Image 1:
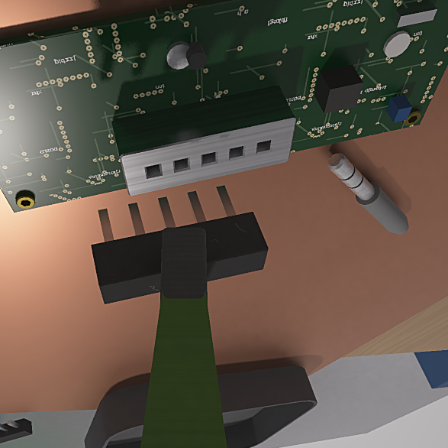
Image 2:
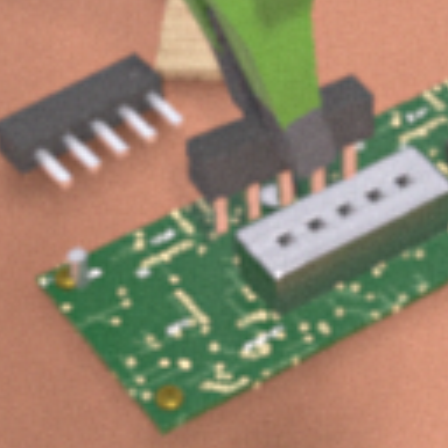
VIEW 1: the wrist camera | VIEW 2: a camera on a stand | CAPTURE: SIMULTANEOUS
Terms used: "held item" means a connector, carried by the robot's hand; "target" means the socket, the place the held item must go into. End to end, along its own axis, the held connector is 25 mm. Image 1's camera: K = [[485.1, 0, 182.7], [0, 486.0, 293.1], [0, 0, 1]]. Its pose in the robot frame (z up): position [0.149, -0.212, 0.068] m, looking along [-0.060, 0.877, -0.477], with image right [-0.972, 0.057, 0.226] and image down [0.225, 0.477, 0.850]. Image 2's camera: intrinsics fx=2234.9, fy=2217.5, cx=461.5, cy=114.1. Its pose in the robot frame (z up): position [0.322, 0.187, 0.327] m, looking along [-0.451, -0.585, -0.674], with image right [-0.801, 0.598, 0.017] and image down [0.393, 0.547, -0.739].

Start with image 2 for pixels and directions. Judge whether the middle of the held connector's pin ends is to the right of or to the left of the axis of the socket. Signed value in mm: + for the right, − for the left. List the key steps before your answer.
Leading end at [284, 201], socket at [345, 208]
Gap along the axis ≈ 11.0 mm
Pushed straight in, it lands at [286, 236]
Its miss has a component of 60.7 px to the left
Scale that way ≈ 4.49 px/mm
Offset = 60.7 / 4.49 = 13.5 mm
Answer: -13.5
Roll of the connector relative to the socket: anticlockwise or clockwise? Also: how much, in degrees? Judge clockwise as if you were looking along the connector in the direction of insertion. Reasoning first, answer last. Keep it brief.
Across its leading end, its midline runs from [214, 230] to [351, 173]
Matched to the socket, that would run from [217, 233] to [349, 171]
So it's rolled about 3° clockwise
Answer: clockwise, 3°
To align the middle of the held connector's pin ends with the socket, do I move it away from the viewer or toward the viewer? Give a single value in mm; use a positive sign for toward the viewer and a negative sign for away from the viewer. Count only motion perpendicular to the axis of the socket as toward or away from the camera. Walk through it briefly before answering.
Image 2: leading end at [284, 201], socket at [345, 208]
Image 1: leading end at [162, 200], socket at [209, 159]
Let g be the gap along the axis, d the offset away from image 2's camera, and s the offset to the right in image 2
s ≈ -13.5 mm
In image 2 it looks 1.8 mm out along the axis: 0.71 g + 0.7 d + 0.01 s = 1.8
In image 1 it looks 5.5 mm out along the axis: 0.74 g - 0.47 d + 0.48 s = 5.5
Solving: g = 10.9 mm, d = -8.3 mm
Answer: -8.3
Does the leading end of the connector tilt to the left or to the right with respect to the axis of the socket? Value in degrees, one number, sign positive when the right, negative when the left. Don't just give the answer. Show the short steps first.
Leading end at [284, 201]
10 mm back along its center line: [283, 168]
If it were straight, that would be at [282, 168]
The difference has a component of 0.5 px to the right
At about 4.66 px/mm, that's 0.5 / 4.66 = 0.1 mm
Its back end leans asin(0.1 / 10) = 1° that way, so its leading end points to the left
Answer: -1
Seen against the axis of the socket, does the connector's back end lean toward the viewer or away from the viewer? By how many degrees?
away, 1°
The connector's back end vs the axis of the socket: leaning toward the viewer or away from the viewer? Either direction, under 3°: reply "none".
none
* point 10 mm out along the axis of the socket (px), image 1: [218, 185]
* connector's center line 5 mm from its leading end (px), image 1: [166, 214]
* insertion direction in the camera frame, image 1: [-0.23, -0.85, 0.48]
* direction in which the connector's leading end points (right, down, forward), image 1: [-0.25, -0.84, 0.49]
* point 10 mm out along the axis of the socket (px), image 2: [345, 176]
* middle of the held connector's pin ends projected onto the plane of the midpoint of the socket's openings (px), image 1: [154, 170]
